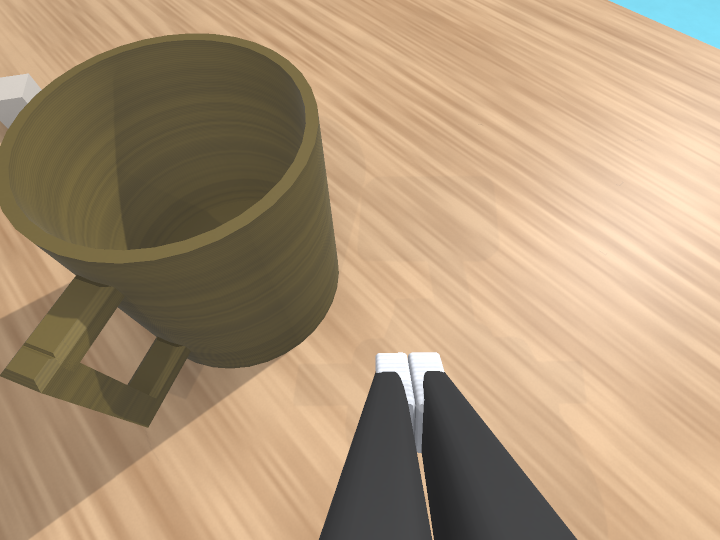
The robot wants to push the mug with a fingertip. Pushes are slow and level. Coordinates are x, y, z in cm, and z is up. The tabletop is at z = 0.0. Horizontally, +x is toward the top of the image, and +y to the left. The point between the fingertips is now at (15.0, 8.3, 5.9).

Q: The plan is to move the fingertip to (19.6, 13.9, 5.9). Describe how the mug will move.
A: It slides along with almost no turn.

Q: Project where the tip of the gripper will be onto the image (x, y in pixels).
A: (221, 230)

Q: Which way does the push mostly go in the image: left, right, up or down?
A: left

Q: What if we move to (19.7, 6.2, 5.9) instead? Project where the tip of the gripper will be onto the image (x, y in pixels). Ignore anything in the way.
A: (465, 225)

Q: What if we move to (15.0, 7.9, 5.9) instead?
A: (424, 375)

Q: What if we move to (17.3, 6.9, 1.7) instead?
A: (432, 343)

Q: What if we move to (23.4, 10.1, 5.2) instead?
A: (344, 153)

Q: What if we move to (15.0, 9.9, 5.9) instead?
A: (347, 376)

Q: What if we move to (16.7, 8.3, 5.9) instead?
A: (403, 316)

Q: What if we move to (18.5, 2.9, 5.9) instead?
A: (584, 255)
